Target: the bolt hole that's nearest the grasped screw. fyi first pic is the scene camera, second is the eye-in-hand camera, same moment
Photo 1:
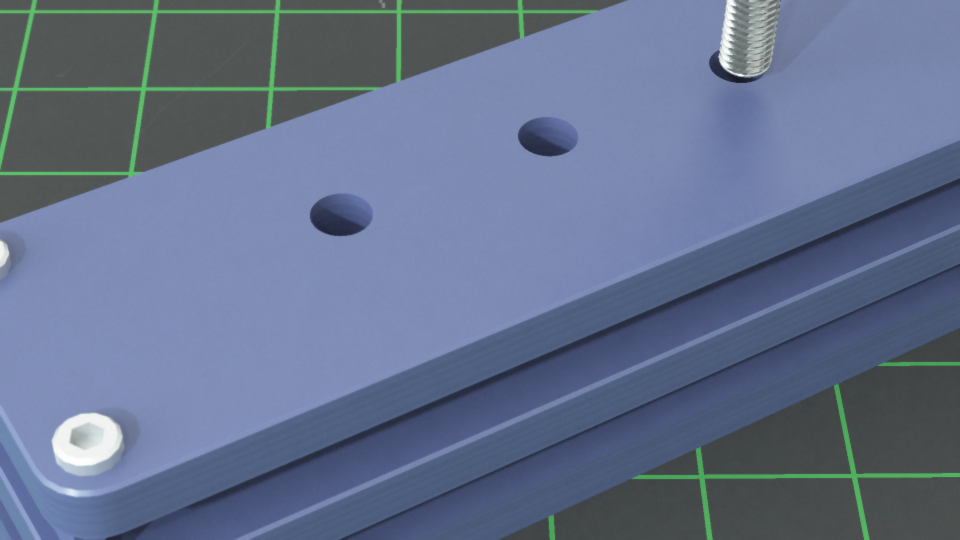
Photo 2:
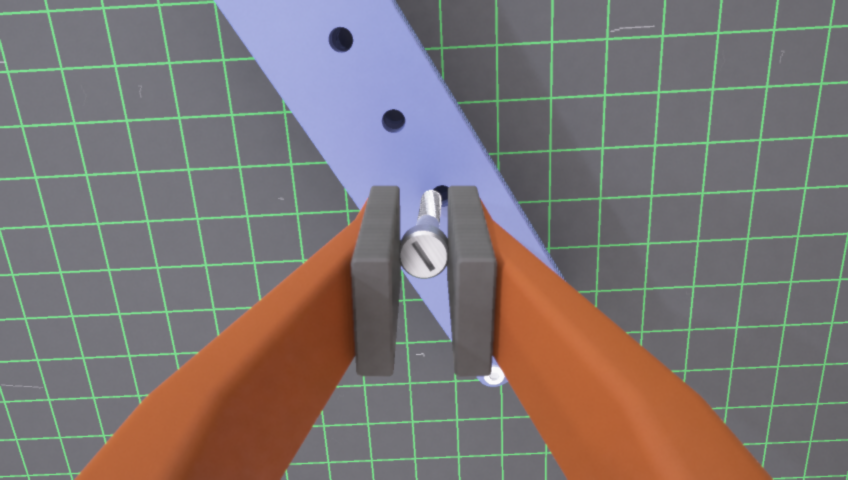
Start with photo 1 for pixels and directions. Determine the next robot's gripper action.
Swing the grasped screw's back end 2.8 degrees away from the camera, pivoting on its tip. Shift the grasped screw 1 mm left and 3 mm away from the camera. Then push it straight in.
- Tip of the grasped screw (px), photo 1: (744, 61)
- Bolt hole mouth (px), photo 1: (738, 64)
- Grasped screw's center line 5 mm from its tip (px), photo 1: (749, 27)
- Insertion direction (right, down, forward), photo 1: [-0.02, 0.72, 0.70]
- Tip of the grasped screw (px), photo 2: (431, 199)
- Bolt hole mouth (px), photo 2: (442, 196)
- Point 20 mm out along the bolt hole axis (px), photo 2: (444, 216)
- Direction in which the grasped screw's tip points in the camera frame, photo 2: [0.05, -0.34, 0.94]
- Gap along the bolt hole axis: 3 mm
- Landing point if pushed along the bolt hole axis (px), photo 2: (431, 197)
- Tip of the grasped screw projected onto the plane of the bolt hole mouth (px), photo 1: (741, 82)
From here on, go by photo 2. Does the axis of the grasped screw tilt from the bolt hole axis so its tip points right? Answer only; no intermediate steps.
Yes
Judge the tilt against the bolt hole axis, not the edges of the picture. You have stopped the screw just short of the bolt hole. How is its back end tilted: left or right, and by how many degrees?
Left, 2.9°
